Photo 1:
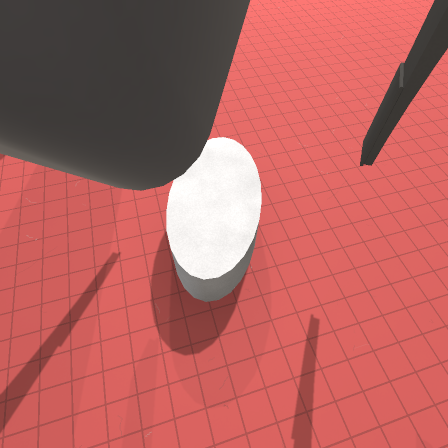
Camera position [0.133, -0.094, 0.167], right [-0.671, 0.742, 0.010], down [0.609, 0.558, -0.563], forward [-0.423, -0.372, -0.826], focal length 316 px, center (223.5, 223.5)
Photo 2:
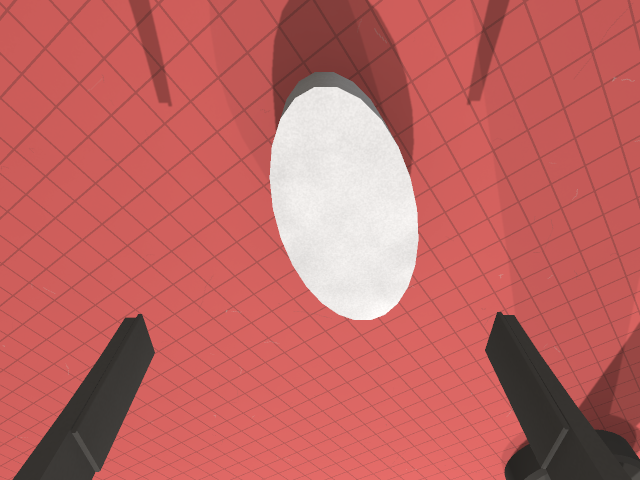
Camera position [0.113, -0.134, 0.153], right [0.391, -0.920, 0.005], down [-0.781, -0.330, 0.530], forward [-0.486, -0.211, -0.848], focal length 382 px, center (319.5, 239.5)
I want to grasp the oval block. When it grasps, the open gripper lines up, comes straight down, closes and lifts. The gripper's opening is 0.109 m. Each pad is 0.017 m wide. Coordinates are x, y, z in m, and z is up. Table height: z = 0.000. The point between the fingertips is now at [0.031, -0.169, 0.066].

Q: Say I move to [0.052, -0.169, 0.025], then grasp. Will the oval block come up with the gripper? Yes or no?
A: Yes

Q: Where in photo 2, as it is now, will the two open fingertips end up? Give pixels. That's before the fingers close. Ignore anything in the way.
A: [198, 219] and [484, 217]

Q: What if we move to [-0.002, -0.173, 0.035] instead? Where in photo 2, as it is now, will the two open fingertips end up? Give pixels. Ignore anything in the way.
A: [172, 333] and [424, 331]

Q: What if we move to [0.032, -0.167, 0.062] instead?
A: [146, 320] and [482, 318]
